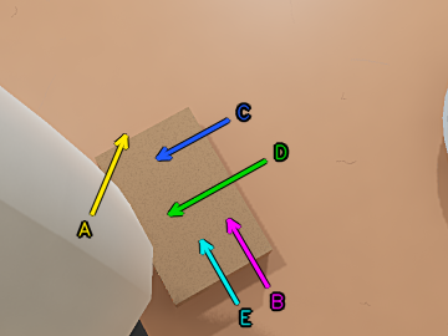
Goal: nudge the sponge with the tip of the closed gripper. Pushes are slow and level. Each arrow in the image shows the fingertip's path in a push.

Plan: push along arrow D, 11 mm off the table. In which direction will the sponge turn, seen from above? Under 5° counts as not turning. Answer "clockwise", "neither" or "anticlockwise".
neither
